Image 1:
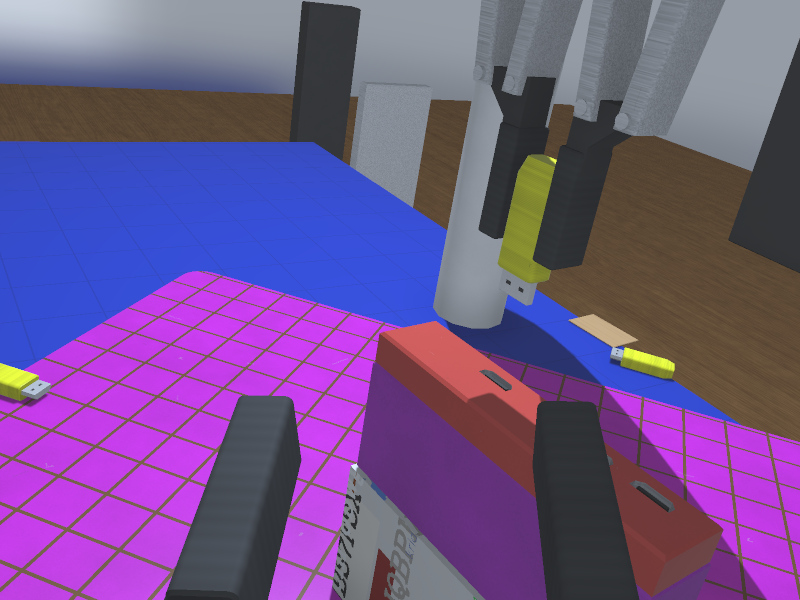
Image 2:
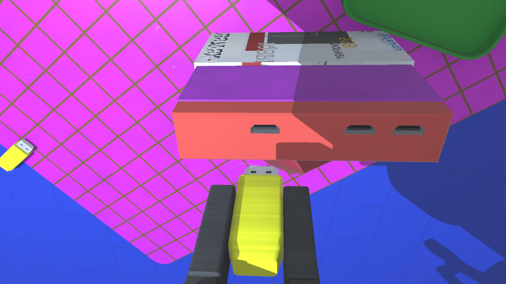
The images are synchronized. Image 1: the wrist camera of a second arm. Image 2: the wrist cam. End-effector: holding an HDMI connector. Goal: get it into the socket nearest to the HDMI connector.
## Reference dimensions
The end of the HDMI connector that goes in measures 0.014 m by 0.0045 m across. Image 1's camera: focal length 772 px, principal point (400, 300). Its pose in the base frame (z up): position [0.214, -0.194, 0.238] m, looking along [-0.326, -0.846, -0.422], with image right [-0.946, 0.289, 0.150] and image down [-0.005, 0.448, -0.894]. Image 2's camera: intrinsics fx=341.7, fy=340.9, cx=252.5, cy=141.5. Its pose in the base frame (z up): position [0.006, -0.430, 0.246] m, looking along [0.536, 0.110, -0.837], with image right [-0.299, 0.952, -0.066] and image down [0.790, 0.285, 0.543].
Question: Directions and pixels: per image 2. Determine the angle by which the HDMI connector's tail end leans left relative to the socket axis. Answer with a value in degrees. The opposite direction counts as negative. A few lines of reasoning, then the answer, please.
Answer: Tip at (261, 170)
30 mm back along its center line: (257, 223)
If it were straight, that would be at (257, 223)
The difference has a component of 0.3 px right
At about 2.91 px/mm, that's 0.3 / 2.91 = 0.1 mm
Its tail end leans asin(0.1 / 30) = 0° that way
Answer: 0
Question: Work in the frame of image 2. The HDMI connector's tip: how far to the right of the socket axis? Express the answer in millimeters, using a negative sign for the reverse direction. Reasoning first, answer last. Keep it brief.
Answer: Tip at (261, 170), socket at (264, 129)
Gap along the axis ≈ 33.5 mm
Pushed straight in, it lands at (264, 129)
Its miss has a component of 0.4 px left
Scale that way ≈ 2.0 px/mm
Offset = 0.4 / 2.0 = 0.2 mm
Answer: -0.2
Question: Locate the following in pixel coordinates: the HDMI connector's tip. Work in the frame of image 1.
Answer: (516, 296)
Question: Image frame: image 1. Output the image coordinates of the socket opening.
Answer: (497, 379)
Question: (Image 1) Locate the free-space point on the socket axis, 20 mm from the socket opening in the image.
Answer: (508, 331)
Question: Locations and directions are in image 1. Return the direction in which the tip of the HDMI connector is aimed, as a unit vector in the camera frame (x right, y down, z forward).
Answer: [-0.15, 0.89, 0.42]
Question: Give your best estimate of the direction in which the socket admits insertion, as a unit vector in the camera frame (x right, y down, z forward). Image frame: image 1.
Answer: [-0.15, 0.89, 0.42]
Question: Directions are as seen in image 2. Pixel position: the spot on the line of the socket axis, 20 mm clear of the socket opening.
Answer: (263, 151)
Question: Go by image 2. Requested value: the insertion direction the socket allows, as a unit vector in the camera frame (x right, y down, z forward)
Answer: [0.07, -0.54, 0.84]
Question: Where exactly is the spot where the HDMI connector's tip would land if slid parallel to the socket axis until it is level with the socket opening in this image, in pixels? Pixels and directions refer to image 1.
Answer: (496, 379)
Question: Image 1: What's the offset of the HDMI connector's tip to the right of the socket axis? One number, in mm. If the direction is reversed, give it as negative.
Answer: -0.1
